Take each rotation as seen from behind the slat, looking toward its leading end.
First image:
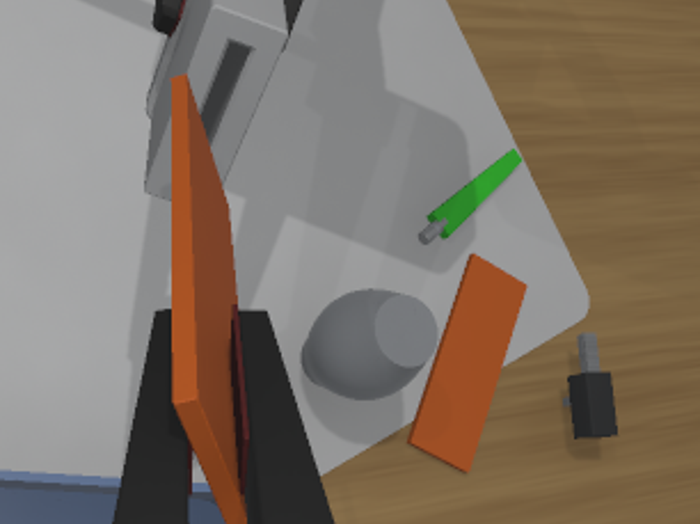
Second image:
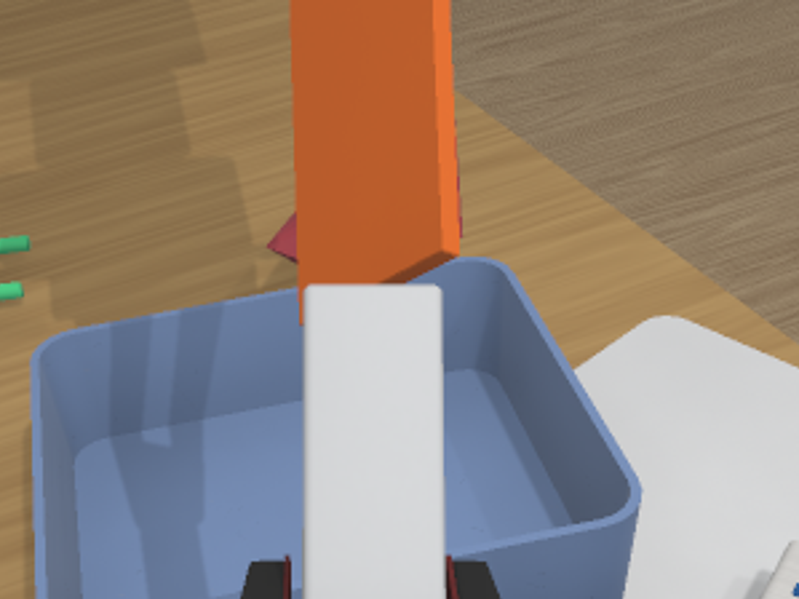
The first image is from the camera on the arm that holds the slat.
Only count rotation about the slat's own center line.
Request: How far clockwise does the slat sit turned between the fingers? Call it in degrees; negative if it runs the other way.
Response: -18
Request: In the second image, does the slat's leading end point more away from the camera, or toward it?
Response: Toward
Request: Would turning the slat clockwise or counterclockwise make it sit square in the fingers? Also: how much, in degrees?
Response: Clockwise, 18 degrees
